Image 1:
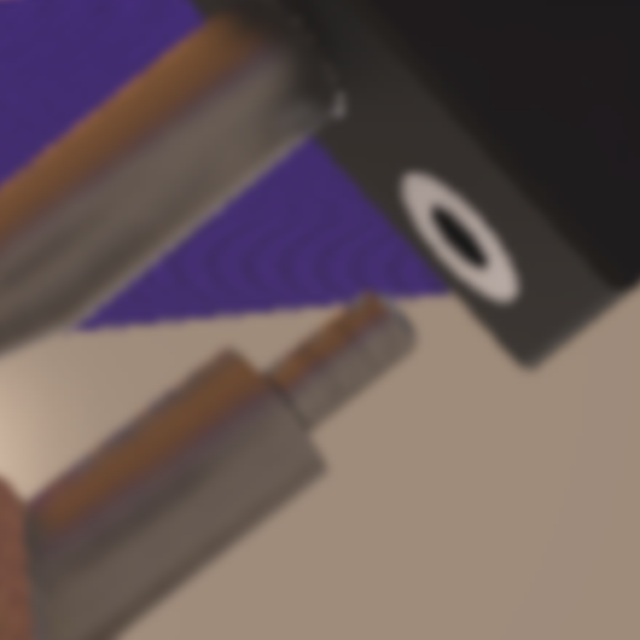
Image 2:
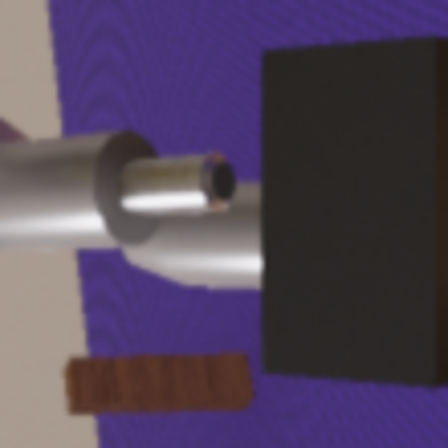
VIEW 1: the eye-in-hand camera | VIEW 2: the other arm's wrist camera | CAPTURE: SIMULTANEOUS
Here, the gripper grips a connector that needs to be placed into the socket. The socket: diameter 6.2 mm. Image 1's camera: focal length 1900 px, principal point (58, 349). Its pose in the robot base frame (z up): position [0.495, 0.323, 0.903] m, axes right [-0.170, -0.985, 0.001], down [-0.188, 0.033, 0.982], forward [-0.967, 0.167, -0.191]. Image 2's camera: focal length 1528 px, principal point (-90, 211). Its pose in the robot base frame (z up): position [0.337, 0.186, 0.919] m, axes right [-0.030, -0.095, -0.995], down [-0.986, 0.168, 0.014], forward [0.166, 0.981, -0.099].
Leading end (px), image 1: (397, 315)
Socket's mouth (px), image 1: (459, 237)
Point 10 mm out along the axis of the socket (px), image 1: (358, 322)
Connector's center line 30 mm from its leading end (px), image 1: (61, 578)
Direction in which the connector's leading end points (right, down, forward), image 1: [0.79, -0.61, 0.08]
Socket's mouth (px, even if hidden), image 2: (320, 238)
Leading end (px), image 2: (224, 182)
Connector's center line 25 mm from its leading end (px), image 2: (25, 195)
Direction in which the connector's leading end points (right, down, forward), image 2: [0.69, -0.04, -0.73]
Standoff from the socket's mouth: 8.9 mm
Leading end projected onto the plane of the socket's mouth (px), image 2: (310, 180)
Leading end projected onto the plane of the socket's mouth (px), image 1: (491, 236)
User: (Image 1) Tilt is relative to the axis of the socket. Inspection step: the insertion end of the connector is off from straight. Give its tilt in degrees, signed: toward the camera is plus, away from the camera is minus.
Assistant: 3°
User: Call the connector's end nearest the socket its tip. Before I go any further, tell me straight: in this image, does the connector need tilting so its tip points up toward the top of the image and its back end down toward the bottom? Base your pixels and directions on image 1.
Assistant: Yes
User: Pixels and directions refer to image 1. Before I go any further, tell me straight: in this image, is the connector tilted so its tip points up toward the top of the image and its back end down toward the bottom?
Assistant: No
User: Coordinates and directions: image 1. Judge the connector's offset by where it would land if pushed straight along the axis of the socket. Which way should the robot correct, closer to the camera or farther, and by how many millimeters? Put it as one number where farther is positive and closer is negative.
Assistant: +5.3 mm
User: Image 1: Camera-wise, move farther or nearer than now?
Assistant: Farther
